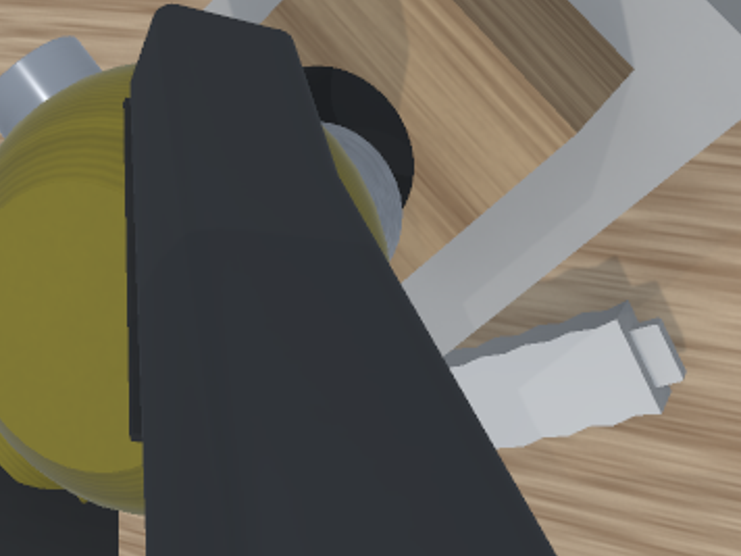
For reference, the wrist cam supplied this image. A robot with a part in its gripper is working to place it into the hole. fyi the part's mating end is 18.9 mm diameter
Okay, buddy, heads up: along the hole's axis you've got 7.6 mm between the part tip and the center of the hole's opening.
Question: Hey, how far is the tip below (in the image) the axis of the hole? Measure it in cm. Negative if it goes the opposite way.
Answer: 0.23
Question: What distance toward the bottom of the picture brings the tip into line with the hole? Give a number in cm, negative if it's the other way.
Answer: -0.23
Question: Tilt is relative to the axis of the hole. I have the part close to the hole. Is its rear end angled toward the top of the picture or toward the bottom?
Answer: Top
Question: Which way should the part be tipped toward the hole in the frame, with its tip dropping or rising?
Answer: rising
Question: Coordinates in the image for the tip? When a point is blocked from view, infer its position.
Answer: (335, 200)
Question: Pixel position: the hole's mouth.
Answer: (327, 154)
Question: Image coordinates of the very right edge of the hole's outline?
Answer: (414, 169)
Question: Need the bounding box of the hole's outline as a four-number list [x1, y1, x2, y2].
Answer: [246, 65, 413, 242]
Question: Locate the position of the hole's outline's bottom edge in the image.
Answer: (325, 240)
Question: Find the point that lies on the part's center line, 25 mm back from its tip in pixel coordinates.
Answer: (243, 245)
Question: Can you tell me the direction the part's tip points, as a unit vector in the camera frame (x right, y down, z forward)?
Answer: [0.44, -0.02, 0.90]
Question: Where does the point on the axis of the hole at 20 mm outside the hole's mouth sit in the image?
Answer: (251, 210)
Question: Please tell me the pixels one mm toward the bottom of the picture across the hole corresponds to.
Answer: 8.1
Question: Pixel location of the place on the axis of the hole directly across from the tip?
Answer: (300, 174)
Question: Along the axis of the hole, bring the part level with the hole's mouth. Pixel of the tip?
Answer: (361, 179)
